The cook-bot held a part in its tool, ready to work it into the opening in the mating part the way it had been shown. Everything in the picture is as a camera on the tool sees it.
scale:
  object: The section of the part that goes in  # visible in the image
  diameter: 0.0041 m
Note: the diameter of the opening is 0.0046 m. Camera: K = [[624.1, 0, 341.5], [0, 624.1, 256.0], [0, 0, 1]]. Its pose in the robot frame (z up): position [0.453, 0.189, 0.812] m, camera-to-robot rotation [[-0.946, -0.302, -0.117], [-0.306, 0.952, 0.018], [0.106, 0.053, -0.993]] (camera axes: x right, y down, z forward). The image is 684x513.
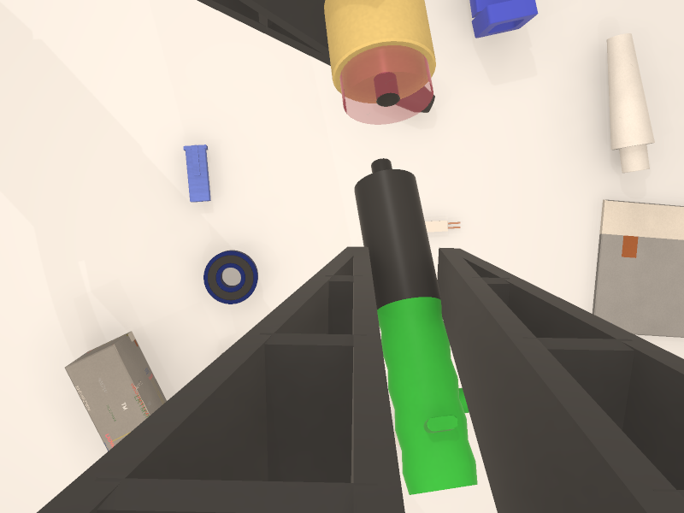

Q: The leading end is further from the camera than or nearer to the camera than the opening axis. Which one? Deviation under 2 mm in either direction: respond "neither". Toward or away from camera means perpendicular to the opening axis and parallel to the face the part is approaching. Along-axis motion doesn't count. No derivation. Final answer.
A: Further
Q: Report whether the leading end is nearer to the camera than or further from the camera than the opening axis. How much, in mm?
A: 5.7 mm further
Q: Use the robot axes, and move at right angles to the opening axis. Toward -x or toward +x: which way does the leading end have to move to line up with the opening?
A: -x
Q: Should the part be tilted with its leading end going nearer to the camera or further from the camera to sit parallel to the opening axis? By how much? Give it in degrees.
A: 2 degrees nearer
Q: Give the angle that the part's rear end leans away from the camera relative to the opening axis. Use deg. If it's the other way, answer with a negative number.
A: -2
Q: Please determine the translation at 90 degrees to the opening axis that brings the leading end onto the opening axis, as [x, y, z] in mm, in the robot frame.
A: [-1.0, -3.0, 5.7]
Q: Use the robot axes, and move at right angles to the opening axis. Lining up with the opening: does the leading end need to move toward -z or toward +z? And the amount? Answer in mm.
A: 5.7 mm +z
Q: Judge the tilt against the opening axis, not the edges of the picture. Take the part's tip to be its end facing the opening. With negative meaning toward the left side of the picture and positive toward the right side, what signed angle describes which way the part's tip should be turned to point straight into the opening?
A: +2°
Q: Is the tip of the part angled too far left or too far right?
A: Too far left
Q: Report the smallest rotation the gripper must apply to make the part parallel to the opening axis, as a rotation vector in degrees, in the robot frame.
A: [-2, 0, -2]
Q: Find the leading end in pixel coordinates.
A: (380, 163)
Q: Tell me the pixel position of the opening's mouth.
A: (388, 100)
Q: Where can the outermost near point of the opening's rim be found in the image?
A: (387, 93)
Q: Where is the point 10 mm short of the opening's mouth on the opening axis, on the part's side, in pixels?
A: (394, 144)
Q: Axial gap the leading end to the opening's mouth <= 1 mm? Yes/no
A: No
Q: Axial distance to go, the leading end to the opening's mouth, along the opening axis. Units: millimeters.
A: 10.7 mm
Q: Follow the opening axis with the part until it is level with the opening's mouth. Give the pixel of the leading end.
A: (374, 117)
